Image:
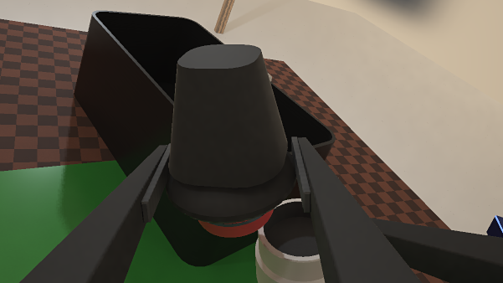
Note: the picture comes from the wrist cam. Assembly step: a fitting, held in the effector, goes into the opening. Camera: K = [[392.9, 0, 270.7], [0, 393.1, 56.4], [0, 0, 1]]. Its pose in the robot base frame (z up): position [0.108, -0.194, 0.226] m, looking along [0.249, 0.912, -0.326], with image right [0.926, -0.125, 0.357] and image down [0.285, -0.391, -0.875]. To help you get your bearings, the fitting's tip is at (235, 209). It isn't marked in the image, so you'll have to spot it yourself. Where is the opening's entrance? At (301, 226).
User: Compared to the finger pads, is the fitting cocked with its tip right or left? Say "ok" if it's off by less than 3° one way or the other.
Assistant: ok

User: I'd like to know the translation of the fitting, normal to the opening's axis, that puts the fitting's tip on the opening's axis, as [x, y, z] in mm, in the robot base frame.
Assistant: [23.6, -1.4, 9.7]

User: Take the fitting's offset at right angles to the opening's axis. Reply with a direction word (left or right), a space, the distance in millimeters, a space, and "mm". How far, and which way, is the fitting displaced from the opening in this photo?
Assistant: left 25.5 mm

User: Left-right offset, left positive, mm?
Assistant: 25.5 mm

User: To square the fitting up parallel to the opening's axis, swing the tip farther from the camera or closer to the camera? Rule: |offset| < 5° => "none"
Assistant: none

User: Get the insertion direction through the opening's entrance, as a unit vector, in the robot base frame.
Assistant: [0.37, -0.08, -0.92]

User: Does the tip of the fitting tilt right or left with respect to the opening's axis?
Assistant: Right

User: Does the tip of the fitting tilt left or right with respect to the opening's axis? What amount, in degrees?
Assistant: Right, 2°

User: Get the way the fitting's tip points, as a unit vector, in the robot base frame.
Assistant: [0.40, -0.08, -0.91]
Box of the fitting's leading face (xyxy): [199, 186, 272, 237]
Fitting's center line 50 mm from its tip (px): (224, 92)
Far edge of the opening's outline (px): (297, 201)
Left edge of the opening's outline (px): (263, 228)
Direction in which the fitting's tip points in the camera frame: [0.05, 0.94, 0.32]
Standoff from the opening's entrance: 1.03 cm
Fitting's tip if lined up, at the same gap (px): (301, 205)
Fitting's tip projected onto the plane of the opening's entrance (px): (237, 231)
